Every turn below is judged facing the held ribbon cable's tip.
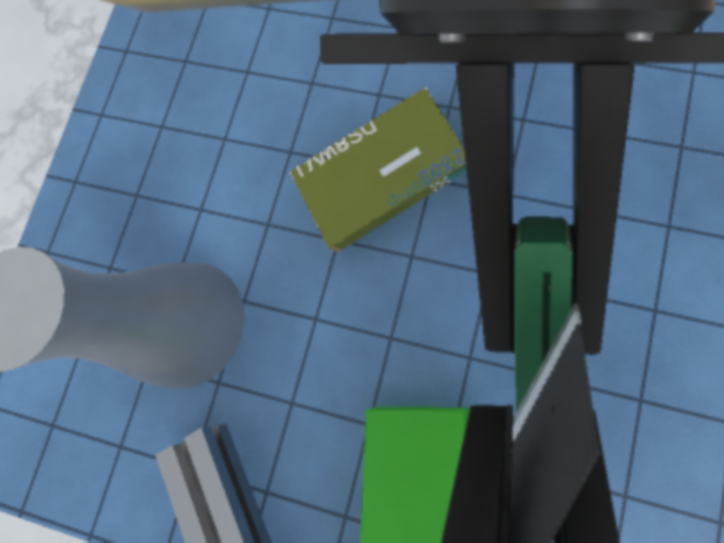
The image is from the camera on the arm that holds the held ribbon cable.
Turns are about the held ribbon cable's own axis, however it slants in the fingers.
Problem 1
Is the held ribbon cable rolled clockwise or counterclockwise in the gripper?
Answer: counterclockwise
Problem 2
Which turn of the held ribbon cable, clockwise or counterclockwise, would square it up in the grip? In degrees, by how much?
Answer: clockwise, 27 deg
